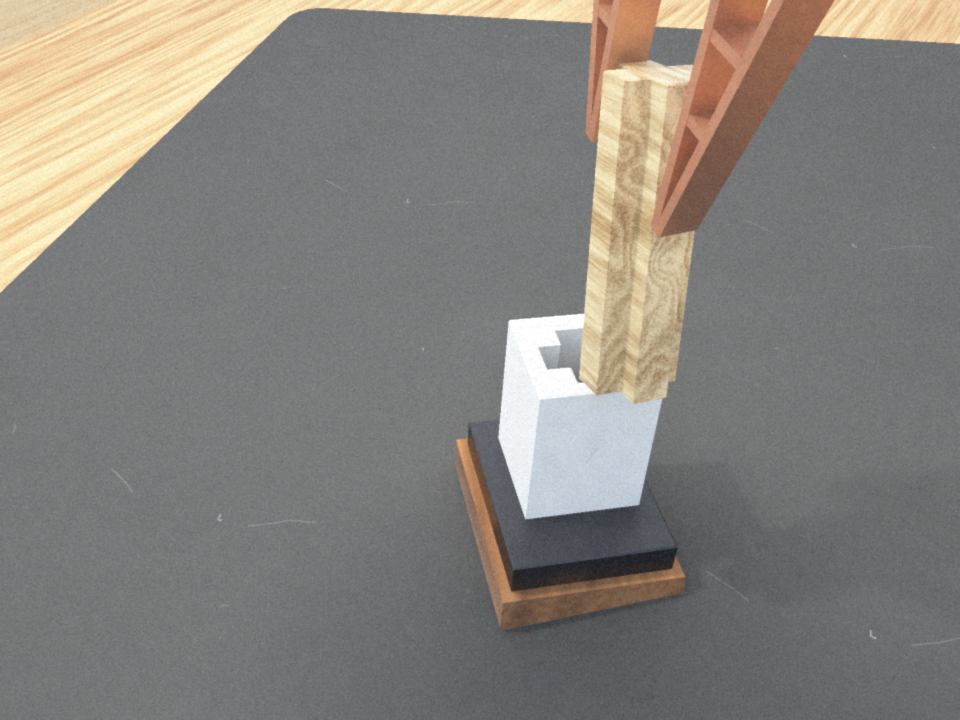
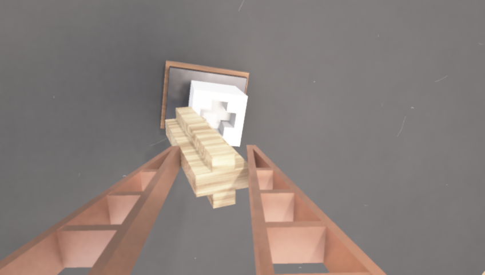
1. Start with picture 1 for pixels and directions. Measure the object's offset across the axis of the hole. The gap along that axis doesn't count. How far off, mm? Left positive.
-11.2 mm
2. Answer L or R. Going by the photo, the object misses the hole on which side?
R
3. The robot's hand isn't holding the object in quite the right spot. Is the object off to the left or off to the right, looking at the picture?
It's off to the right.
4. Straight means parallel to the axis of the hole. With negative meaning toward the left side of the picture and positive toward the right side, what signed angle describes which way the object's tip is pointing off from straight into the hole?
+4°
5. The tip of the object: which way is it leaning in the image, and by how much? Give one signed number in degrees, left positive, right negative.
-4°
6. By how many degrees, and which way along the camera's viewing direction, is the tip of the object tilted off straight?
10° toward the camera
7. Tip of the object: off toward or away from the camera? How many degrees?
Toward, 10°
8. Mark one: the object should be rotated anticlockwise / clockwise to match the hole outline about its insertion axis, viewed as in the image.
clockwise
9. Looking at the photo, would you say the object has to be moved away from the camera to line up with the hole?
Yes
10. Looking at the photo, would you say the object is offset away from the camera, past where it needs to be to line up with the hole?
No
